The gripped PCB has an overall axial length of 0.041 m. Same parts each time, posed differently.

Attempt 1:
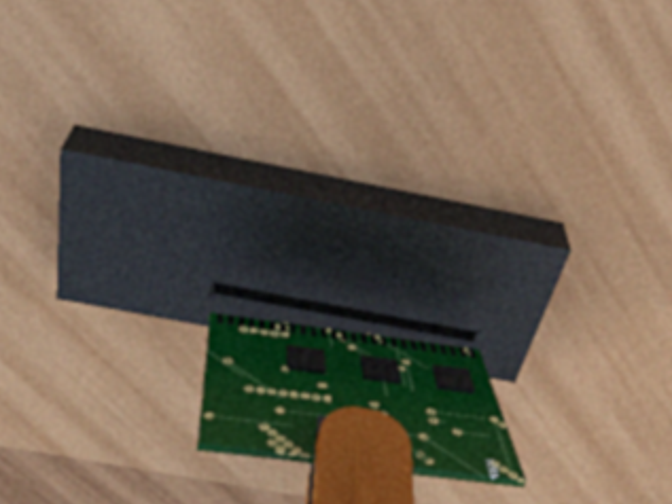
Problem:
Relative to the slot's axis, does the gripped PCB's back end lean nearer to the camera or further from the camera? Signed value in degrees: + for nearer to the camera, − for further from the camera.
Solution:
+7
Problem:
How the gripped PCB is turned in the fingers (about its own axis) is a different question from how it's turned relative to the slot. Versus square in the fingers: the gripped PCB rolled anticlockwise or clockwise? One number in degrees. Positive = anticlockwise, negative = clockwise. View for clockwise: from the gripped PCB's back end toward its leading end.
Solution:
0
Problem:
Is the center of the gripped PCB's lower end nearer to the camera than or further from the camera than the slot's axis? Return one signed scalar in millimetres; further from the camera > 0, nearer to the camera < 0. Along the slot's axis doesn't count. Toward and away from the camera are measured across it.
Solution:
-3
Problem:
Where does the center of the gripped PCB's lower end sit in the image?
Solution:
(347, 333)

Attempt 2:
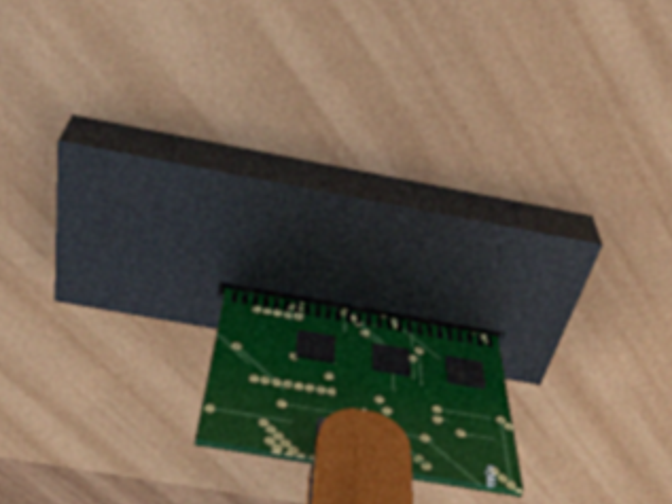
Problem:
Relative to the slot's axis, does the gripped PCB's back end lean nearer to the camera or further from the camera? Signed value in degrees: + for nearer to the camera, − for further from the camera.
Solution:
0
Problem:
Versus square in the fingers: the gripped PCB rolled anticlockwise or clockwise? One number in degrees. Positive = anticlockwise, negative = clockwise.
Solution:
0
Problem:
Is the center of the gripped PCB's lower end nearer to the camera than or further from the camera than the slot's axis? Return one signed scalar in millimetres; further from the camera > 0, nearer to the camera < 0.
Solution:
0
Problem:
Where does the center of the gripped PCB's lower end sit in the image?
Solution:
(363, 315)

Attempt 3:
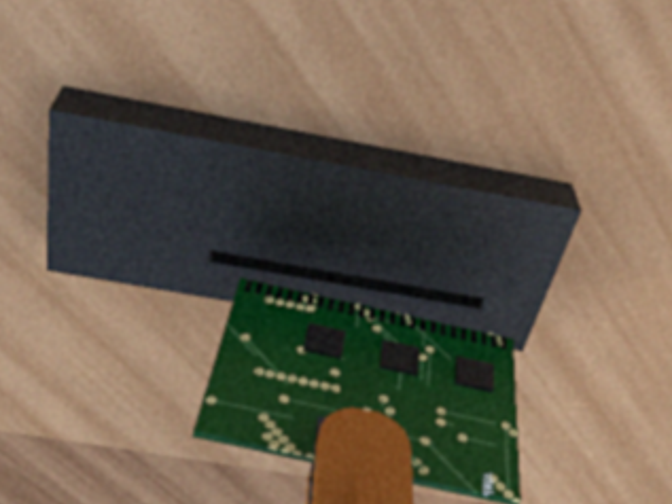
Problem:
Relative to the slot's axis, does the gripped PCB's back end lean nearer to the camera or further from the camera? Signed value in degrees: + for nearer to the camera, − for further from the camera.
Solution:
-2
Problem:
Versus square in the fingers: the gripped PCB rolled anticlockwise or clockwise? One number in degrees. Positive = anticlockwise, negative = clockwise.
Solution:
0
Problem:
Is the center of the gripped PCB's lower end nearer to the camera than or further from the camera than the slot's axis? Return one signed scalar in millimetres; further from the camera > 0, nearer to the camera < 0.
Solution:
+1
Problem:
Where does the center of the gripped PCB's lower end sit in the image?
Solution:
(377, 310)

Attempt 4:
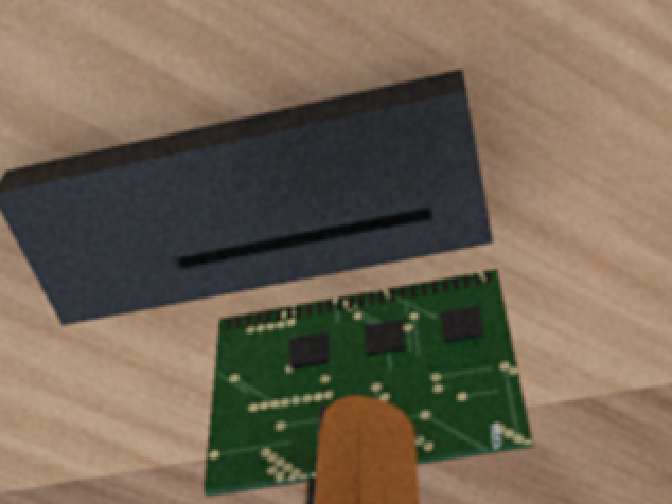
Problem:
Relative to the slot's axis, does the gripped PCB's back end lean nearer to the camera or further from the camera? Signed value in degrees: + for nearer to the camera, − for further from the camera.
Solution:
-7
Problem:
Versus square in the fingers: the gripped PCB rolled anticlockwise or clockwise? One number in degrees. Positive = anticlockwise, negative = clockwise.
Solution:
+24
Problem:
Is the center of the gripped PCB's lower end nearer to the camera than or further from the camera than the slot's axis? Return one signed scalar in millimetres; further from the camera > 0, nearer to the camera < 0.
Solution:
-3
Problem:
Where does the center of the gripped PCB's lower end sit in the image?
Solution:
(356, 296)

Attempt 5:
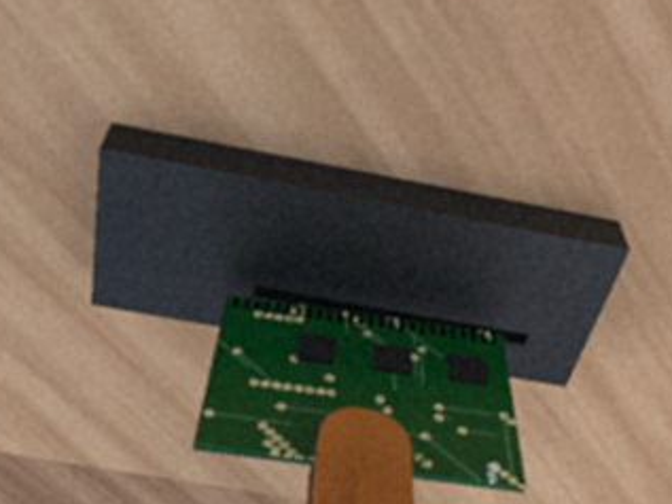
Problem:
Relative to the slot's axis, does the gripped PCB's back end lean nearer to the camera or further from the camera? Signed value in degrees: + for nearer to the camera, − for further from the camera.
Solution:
+1
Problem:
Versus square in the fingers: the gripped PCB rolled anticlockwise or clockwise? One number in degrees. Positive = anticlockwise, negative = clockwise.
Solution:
+3
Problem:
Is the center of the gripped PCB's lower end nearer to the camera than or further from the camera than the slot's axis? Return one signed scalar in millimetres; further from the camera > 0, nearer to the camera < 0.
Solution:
-3
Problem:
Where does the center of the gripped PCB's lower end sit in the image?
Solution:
(365, 317)

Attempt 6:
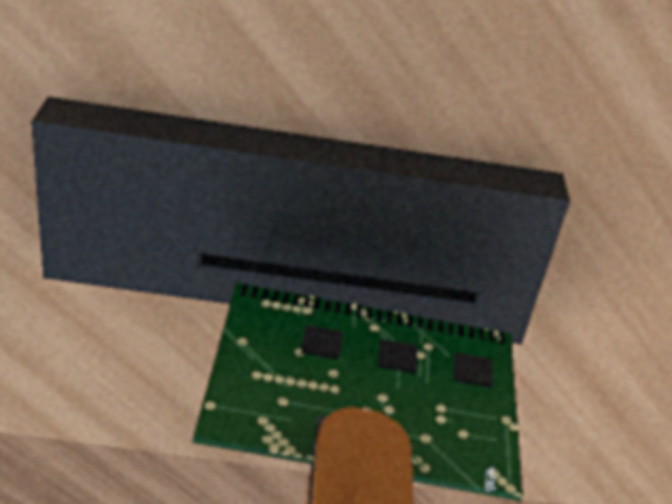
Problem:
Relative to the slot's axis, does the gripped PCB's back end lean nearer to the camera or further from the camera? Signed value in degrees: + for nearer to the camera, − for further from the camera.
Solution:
-2
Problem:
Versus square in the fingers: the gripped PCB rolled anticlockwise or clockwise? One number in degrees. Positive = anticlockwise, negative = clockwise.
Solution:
+2
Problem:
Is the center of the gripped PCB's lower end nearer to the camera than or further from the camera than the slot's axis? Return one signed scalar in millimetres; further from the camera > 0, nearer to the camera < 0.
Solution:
+1
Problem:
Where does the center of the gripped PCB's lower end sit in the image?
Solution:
(374, 310)

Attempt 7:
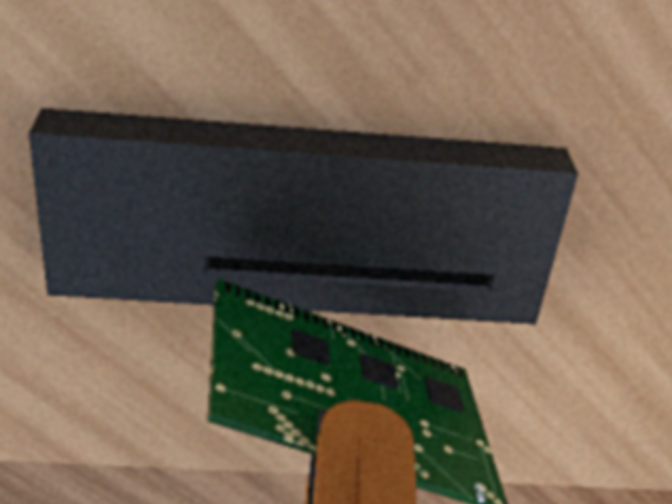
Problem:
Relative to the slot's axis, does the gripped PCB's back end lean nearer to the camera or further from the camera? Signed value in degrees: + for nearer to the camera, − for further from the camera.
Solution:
+4
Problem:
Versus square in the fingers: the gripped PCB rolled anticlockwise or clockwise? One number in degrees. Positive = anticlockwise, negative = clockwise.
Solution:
-15
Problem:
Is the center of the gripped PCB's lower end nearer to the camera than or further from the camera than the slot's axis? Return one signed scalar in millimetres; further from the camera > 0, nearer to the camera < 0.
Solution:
+8
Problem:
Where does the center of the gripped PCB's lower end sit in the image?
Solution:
(345, 327)

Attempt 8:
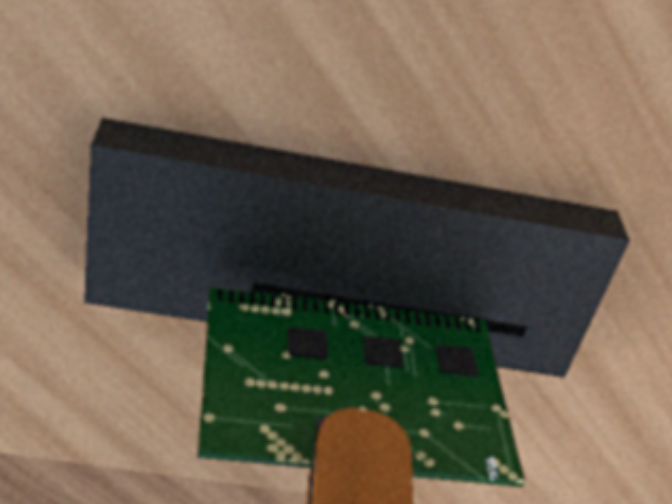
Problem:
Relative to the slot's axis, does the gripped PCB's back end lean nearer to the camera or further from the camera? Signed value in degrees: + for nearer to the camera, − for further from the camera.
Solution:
-3
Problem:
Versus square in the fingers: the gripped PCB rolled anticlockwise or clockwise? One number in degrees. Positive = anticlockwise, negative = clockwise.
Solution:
0
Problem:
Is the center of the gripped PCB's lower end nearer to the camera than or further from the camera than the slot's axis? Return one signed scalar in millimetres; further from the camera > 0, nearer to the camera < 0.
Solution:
-3
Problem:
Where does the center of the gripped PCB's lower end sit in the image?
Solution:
(350, 306)
